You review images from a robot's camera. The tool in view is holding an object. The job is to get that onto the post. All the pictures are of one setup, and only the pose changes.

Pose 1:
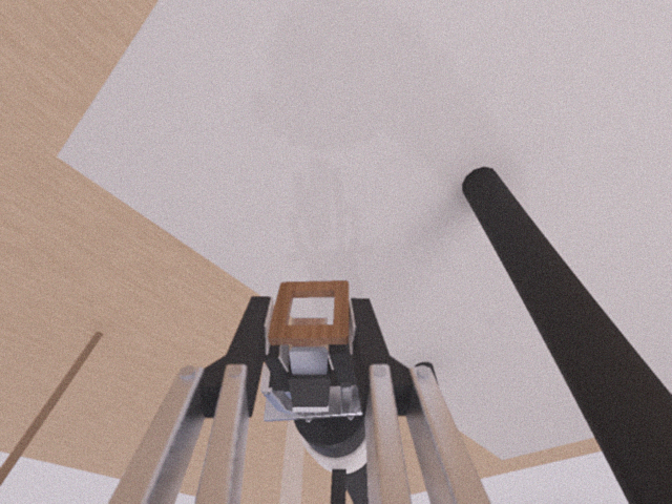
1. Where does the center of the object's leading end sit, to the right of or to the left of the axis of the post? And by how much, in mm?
2 mm right

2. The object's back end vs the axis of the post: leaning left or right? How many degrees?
5.5° left

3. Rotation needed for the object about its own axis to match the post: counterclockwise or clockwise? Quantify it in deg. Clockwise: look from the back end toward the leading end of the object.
3.5° counterclockwise
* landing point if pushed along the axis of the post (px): (312, 335)

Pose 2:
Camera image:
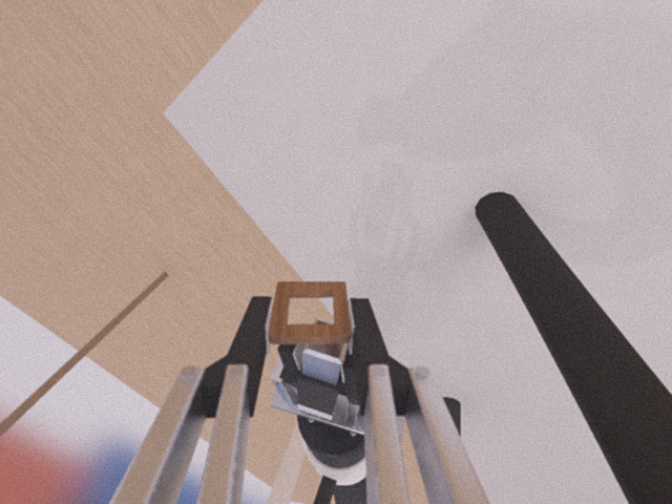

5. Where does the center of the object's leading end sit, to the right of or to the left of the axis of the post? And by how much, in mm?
9 mm left

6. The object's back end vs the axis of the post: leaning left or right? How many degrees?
3.3° left

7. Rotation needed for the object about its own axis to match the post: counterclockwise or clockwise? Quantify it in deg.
18.0° clockwise
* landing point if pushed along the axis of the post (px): (310, 330)

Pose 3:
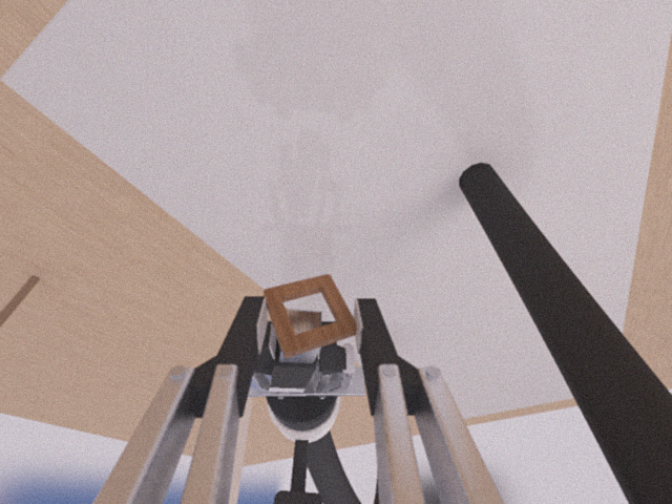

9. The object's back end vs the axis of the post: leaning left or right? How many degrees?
6.5° left

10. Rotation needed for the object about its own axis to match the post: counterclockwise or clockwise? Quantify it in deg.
21.3° clockwise
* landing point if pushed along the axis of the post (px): (303, 330)

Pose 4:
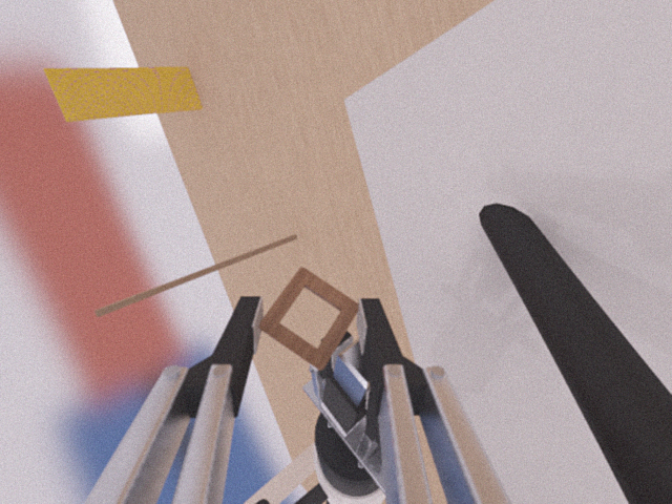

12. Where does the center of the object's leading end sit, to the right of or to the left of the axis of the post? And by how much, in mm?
30 mm left

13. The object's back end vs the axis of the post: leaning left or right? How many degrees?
8.5° right

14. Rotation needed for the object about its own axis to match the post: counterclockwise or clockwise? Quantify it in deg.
19.7° clockwise
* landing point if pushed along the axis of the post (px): (310, 325)

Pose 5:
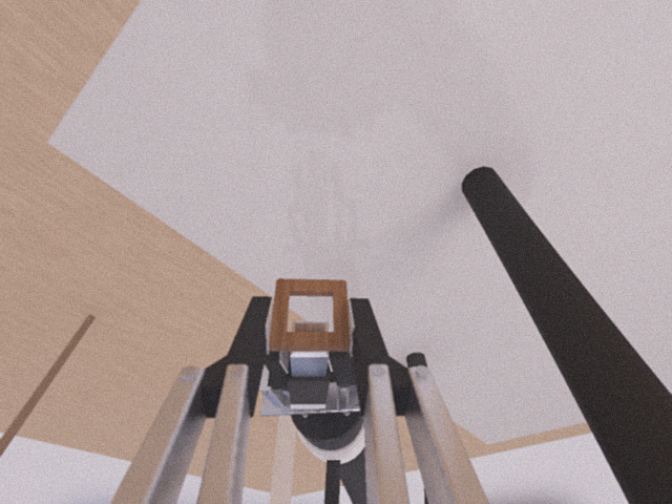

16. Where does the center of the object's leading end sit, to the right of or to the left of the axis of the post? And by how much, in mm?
0 mm

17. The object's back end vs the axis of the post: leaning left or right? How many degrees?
0.0°

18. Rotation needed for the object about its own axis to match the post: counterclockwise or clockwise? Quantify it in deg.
0.0°
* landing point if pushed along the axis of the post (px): (310, 337)

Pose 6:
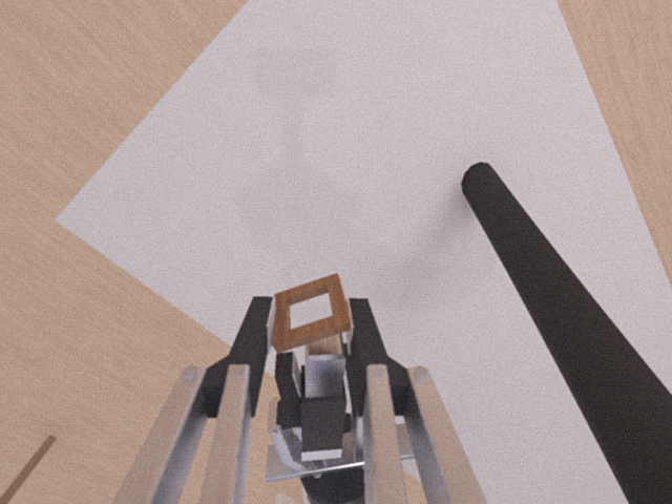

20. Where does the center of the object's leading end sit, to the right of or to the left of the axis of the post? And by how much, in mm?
7 mm left

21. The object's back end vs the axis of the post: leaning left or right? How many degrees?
19.8° left

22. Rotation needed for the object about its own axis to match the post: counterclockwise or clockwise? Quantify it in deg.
2.4° clockwise
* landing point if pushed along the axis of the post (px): (311, 343)

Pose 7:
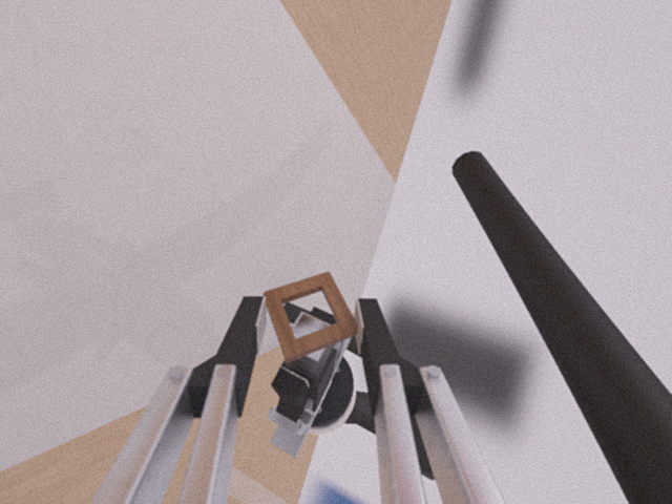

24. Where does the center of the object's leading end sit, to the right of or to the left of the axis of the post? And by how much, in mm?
0 mm

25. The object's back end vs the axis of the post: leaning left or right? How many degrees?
0.0°
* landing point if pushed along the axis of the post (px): (309, 328)

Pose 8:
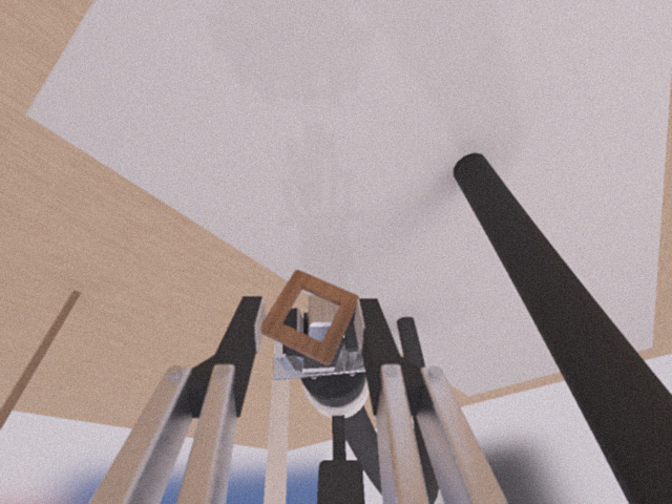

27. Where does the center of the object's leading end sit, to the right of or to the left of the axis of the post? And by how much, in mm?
7 mm left

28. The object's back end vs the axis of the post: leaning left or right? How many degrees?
2.4° left

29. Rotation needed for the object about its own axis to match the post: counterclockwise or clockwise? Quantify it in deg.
28.5° counterclockwise
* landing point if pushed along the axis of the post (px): (309, 335)
